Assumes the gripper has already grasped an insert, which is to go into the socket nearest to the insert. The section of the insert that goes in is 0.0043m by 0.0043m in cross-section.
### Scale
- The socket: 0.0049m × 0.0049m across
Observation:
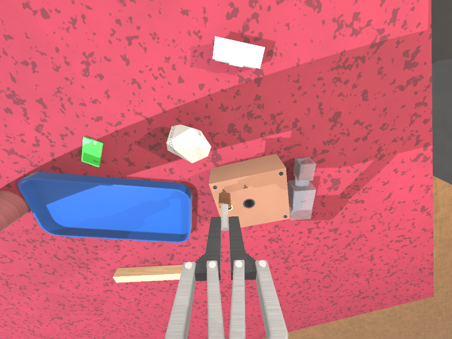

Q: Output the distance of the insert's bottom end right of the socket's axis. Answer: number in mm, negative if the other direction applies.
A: 1.0

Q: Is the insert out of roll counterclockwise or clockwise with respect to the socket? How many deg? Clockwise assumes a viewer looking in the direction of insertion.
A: Can't tell exactly from this view: probably between 70 degrees clockwise and 3 degrees counterclockwise. I'd look again from closer, or from another side.

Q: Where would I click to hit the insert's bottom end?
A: (224, 191)

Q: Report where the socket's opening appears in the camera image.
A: (223, 191)

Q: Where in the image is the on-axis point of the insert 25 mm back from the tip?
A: (224, 207)

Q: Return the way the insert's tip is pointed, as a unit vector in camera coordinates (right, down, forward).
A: [-0.01, -0.47, 0.88]

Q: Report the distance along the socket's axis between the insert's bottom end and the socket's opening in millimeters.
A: 1.8 mm

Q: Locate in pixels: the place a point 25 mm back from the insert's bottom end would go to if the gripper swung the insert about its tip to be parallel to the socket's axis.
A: (224, 207)

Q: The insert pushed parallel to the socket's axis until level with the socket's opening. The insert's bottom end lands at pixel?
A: (224, 190)
